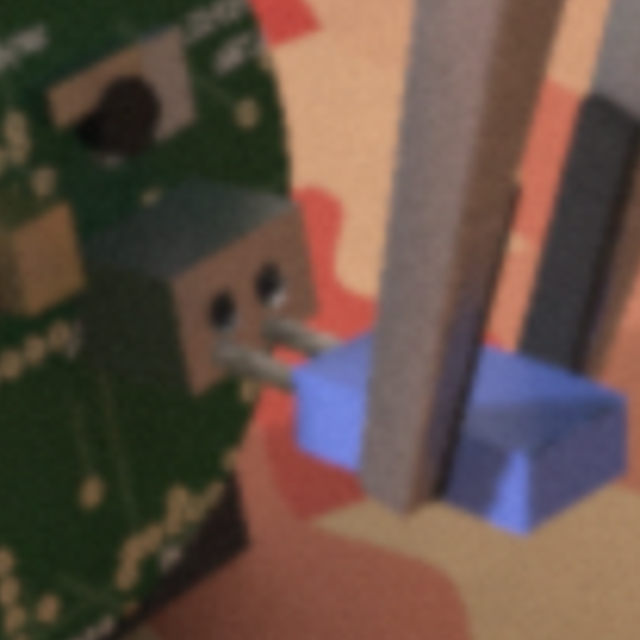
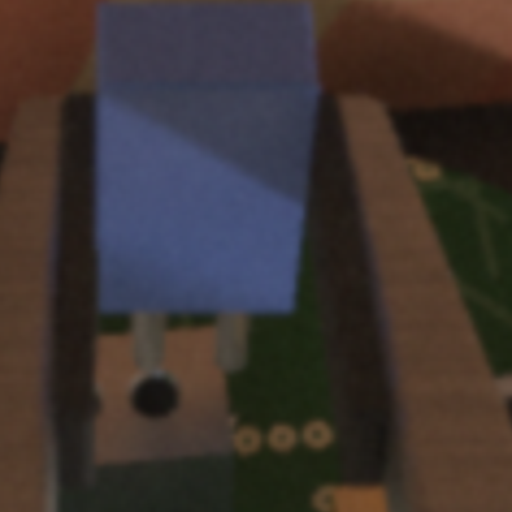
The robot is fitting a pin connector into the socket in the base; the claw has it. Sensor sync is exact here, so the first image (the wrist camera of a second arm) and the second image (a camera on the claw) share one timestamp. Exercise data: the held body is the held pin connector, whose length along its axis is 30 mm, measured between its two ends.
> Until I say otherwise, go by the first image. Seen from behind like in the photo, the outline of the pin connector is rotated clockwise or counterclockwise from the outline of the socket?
clockwise
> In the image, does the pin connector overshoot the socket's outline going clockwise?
Yes.
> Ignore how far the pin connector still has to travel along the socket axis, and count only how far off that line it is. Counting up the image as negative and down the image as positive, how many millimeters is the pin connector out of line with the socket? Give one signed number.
+3.0 mm
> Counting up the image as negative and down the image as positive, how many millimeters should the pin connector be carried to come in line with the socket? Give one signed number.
-3.0 mm
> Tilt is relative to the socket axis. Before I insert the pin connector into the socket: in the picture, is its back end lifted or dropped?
Dropped
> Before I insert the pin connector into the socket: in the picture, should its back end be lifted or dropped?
Lifted
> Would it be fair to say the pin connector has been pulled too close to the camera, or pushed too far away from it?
pulled
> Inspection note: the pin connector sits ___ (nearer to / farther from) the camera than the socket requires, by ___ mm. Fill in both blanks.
Nearer to, 3.7 mm
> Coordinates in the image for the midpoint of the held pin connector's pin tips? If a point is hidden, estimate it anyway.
(244,340)
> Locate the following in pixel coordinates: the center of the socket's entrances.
(248,297)
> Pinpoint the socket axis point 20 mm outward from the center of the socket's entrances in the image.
(467,353)
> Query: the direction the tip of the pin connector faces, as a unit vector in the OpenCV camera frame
[-0.85, -0.31, 0.42]
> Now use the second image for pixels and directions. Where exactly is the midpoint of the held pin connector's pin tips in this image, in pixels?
(189,358)
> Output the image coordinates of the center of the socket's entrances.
(115,397)
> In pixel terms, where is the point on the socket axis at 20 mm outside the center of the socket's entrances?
(105,233)
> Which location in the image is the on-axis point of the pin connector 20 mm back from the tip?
(199,162)
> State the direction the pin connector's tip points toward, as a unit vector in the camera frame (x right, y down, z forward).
[0.00, 0.67, 0.74]
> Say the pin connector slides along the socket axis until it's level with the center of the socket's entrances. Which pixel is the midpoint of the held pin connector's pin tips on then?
(189,385)
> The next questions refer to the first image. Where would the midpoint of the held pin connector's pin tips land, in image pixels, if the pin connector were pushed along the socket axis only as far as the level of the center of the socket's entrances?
(205,330)
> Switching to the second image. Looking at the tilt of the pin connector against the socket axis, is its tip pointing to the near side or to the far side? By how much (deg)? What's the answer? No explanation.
Near side, 4.4°
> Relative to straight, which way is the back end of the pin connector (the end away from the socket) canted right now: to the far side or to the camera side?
Far side
